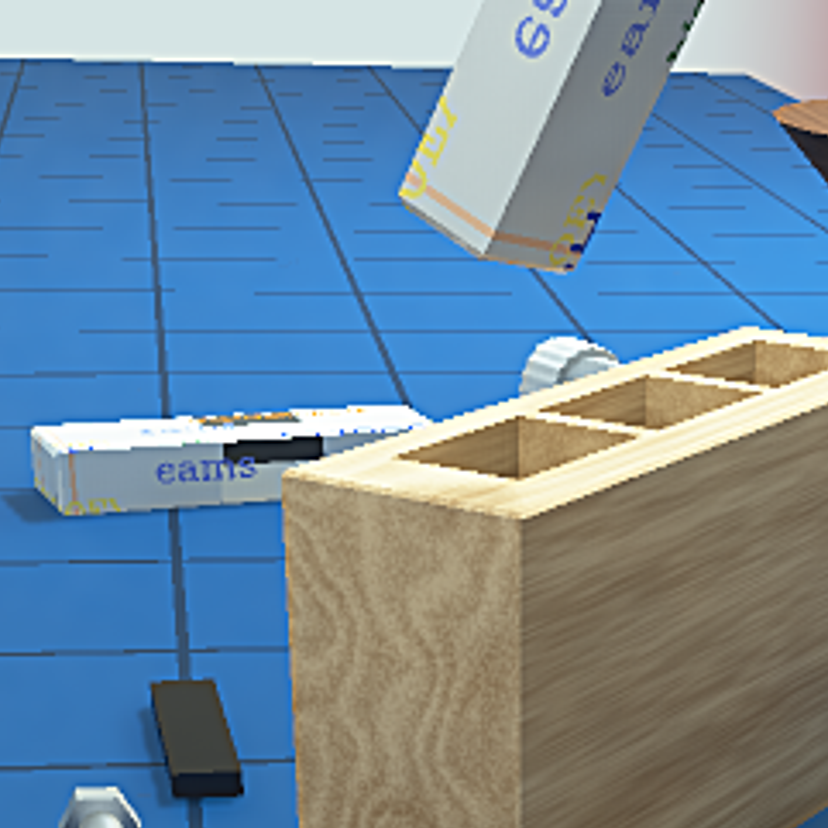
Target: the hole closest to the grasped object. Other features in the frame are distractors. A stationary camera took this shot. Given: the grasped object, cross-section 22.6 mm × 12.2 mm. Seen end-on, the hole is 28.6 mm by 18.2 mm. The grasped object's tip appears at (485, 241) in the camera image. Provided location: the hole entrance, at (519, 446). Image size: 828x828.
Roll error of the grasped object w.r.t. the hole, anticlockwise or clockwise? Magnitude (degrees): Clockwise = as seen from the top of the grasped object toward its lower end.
2° anticlockwise

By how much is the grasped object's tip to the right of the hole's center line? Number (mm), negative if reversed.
-4

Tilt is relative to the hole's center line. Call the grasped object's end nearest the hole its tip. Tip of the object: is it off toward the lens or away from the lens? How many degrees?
Away from the lens, 2°

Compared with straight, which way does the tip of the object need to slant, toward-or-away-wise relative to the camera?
Toward the camera

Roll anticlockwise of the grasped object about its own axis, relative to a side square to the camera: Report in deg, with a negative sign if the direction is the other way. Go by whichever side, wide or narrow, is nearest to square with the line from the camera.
-26

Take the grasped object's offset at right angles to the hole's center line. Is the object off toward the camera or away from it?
toward

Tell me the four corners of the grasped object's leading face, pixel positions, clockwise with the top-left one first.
(405, 208), (492, 226), (561, 273), (477, 258)

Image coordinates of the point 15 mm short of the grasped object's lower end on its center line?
(545, 111)

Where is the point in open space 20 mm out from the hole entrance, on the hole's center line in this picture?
(519, 267)

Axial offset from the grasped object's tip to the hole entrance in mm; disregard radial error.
24 mm

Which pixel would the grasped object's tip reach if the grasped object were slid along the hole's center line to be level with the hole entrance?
(486, 457)

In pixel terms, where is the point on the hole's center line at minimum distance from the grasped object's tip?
(519, 234)
